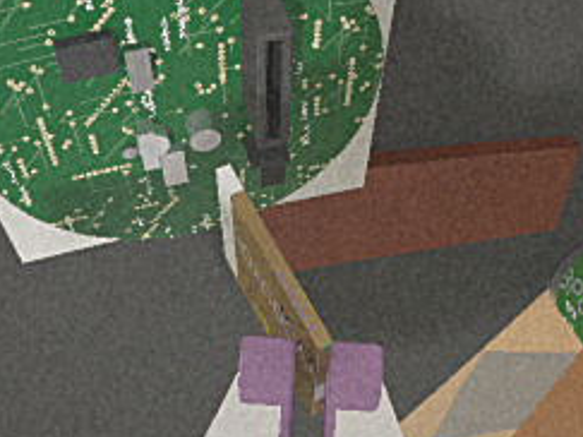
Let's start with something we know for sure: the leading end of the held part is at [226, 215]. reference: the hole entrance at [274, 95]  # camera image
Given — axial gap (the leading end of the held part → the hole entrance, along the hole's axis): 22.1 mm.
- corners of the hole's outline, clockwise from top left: [267, 44], [283, 41], [280, 140], [267, 142]
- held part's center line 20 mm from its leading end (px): [282, 315]
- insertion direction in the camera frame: [-0.32, -0.83, 0.46]
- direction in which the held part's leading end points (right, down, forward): [-0.49, -0.77, 0.40]
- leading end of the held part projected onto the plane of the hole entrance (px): [201, 118]
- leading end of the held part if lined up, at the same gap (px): [308, 189]
